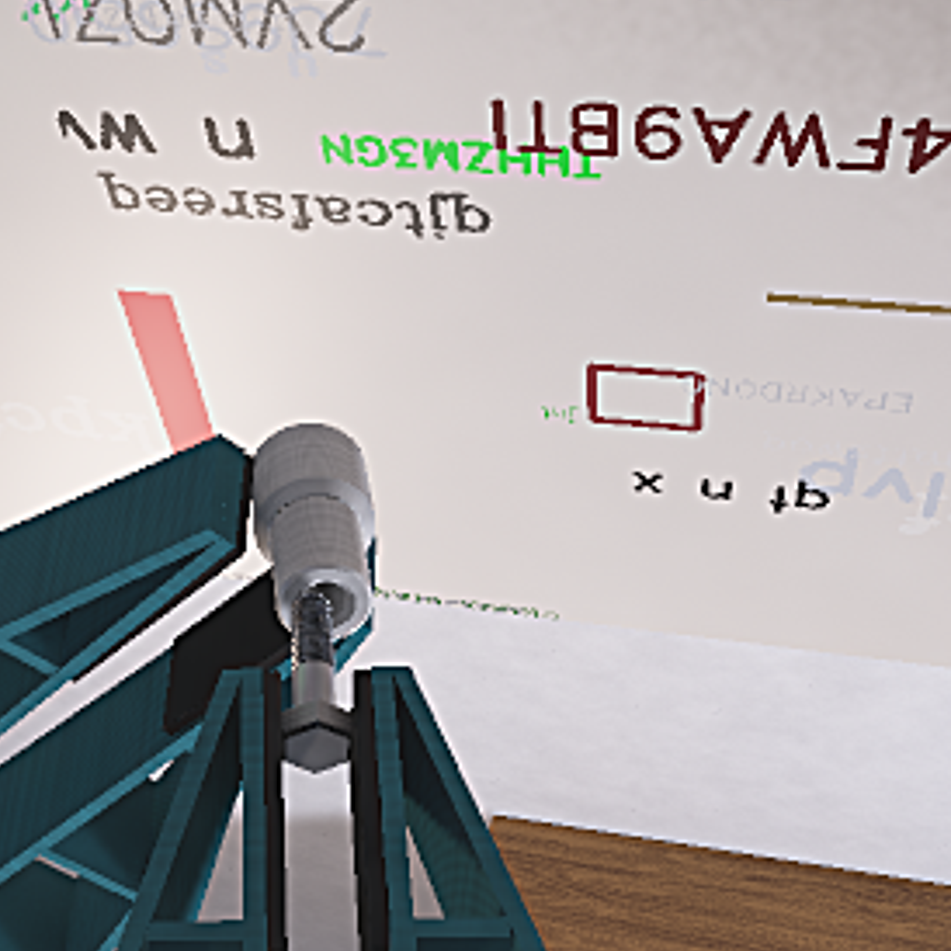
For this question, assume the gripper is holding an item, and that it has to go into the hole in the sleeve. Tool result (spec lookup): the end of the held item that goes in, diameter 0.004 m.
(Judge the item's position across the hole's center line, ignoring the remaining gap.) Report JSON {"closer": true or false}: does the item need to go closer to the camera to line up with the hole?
{"closer": false}
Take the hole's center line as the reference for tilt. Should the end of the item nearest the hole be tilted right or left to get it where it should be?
left
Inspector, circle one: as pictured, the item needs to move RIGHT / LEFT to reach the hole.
Right
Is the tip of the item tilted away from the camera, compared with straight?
No
